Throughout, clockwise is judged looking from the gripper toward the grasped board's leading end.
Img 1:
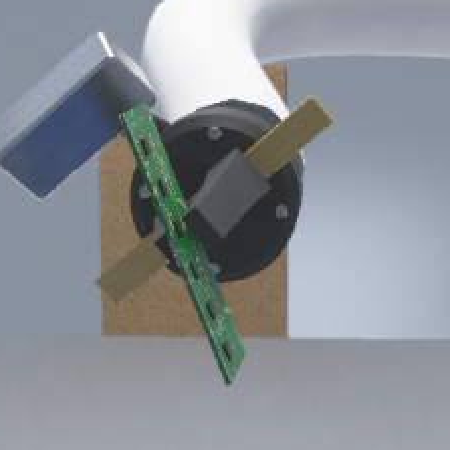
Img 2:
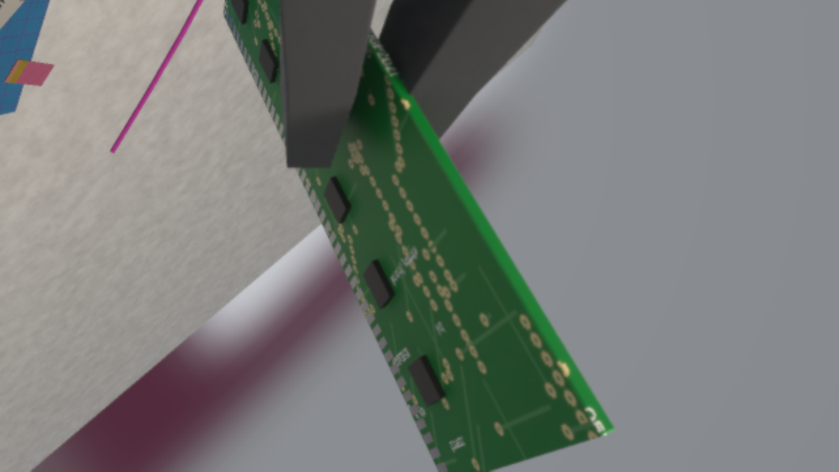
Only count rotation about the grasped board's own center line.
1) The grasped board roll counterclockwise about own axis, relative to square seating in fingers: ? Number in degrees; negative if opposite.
19.1
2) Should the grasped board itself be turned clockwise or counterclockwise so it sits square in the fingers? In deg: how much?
19.1° clockwise
